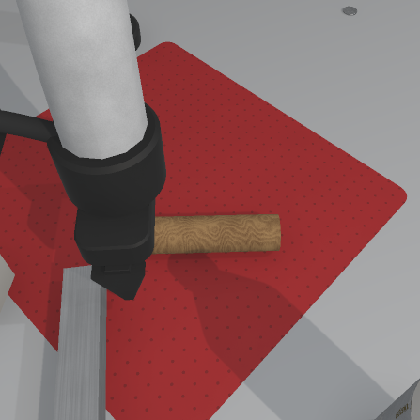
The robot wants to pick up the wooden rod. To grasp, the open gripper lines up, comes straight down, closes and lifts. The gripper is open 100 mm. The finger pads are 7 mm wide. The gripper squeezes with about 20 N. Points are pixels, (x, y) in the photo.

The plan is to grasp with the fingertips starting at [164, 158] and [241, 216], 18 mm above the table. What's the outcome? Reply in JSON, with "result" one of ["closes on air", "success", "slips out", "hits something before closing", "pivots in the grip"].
{"result": "hits something before closing"}
